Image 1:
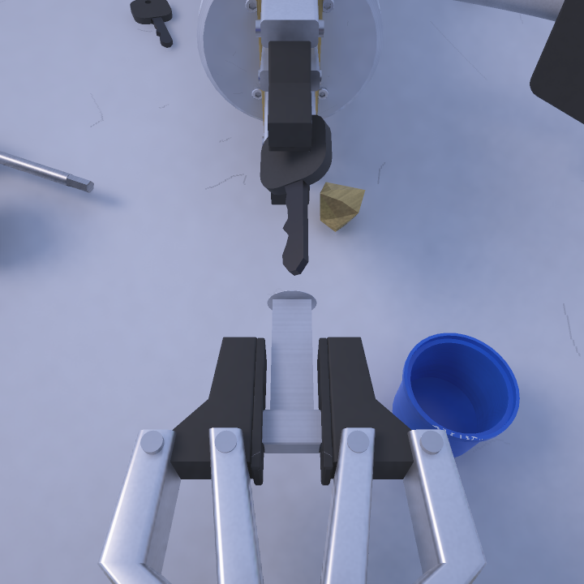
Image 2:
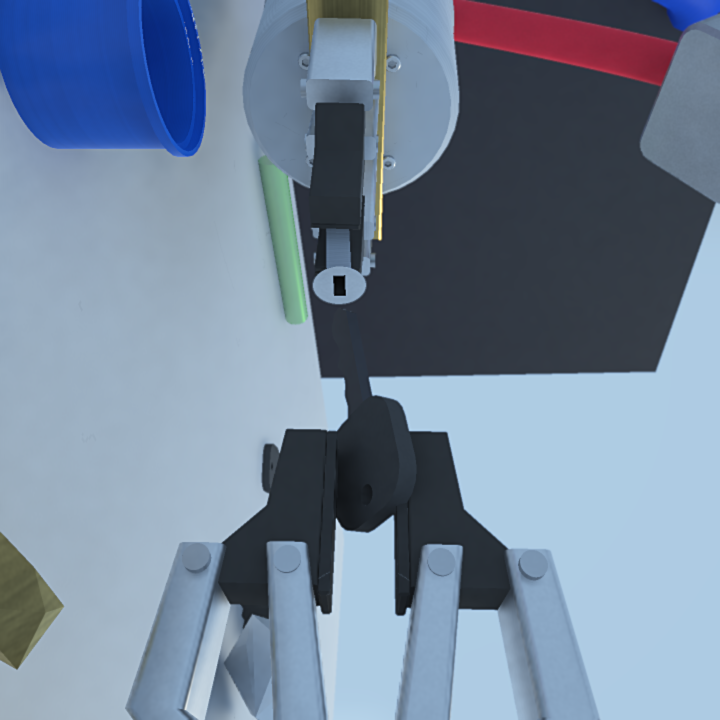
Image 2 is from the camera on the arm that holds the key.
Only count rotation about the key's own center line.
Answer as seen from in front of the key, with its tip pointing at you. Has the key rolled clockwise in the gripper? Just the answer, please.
No
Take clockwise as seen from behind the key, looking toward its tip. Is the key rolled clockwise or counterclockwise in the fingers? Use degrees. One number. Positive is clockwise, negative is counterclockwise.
+31.4
